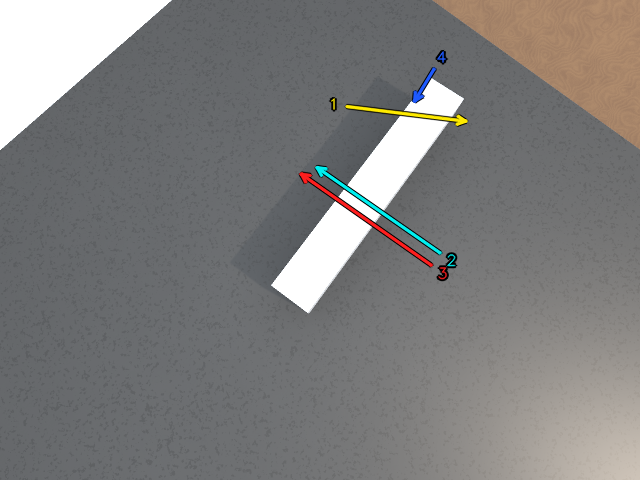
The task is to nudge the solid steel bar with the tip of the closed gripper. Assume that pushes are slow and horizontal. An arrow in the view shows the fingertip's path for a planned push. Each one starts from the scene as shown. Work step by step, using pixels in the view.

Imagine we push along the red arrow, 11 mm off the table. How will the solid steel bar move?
Center of mass: (369, 194)
Path: (431, 265) to (301, 174)
Looking along the push, its line passes 14 mm left of the center of mass.
Pushing on the left turns it clockwise.
Answer: It slides, and turns clockwise by about 45° (seen from above).

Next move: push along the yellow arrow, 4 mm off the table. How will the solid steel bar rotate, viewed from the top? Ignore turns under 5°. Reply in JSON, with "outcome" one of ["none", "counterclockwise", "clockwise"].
Center of mass: (369, 194)
Path: (346, 106) to (465, 121)
Looking along the push, its line passes 64 mm left of the center of mass.
Pushing on the left turns it clockwise.
Answer: {"outcome": "clockwise"}
